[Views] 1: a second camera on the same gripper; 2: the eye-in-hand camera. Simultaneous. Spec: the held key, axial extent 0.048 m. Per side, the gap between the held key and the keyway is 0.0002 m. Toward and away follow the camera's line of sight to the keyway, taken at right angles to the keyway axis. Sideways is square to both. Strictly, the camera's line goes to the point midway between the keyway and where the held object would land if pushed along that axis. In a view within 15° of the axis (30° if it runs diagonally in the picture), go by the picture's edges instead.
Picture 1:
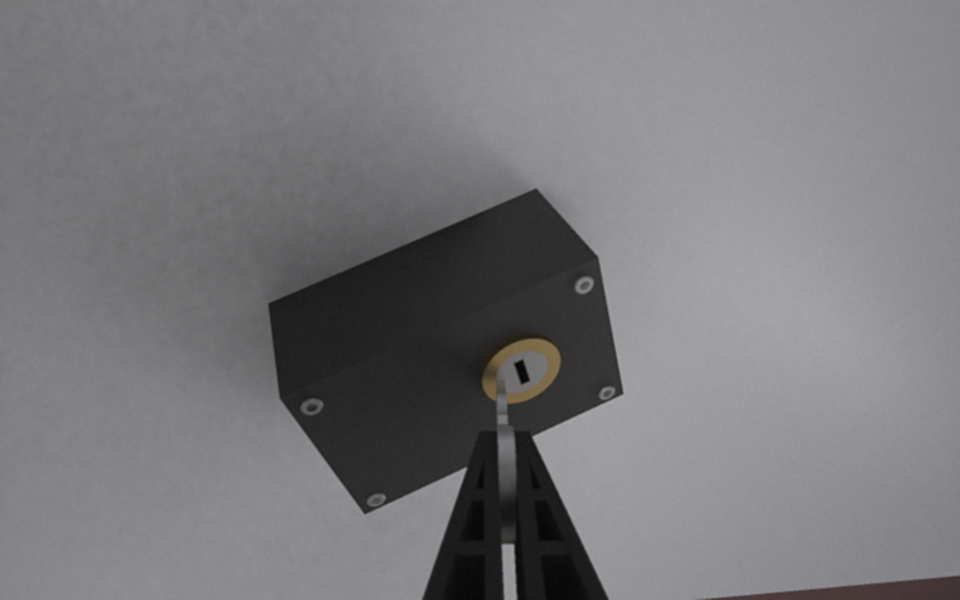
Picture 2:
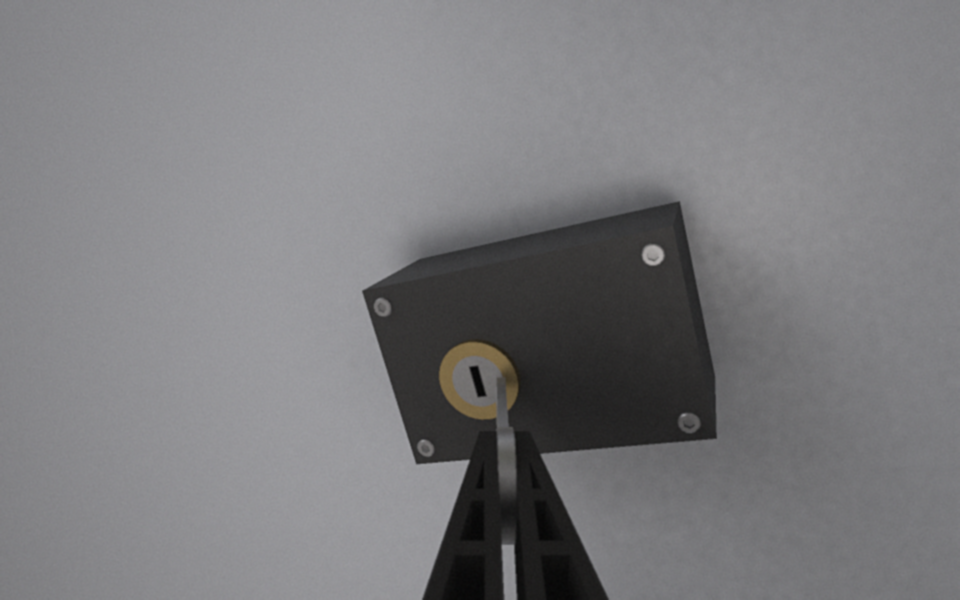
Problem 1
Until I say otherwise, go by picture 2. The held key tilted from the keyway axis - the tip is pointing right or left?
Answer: left
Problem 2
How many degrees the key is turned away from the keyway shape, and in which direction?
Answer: 17° clockwise
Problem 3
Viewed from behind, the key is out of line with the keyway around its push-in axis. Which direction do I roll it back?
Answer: Counterclockwise
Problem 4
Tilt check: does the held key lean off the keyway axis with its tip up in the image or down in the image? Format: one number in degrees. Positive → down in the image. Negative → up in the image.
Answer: -10
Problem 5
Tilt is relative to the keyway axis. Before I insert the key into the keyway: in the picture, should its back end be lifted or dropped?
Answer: Lifted
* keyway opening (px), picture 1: (522,372)
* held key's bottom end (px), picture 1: (500,384)
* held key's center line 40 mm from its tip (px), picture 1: (505,495)
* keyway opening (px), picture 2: (477,381)
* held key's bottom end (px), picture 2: (500,384)
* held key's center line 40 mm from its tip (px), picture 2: (505,496)
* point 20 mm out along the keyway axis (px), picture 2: (450,414)
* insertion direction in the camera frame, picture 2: [0.32, -0.28, 0.90]
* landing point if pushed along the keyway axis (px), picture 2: (502,382)
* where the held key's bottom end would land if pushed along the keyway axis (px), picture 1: (498,379)
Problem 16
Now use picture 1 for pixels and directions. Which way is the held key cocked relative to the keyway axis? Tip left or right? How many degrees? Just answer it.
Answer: right, 13 degrees
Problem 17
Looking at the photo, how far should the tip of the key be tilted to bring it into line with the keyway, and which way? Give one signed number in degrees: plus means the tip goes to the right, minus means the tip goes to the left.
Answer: -13°
